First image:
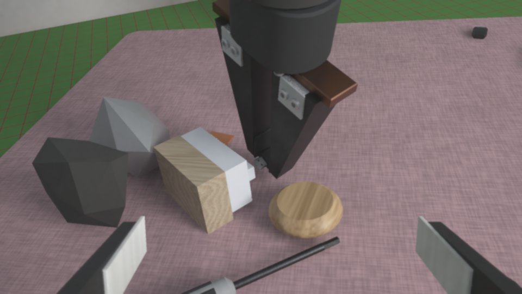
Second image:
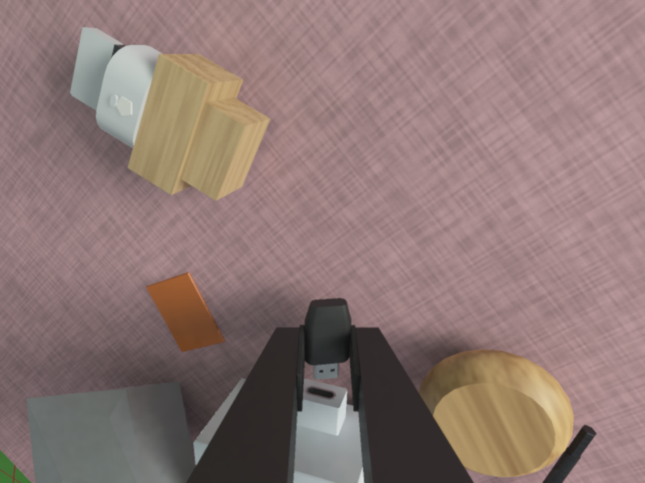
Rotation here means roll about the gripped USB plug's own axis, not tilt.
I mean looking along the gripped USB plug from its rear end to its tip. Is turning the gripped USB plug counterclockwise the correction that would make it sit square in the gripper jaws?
no

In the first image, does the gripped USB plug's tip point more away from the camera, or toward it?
toward
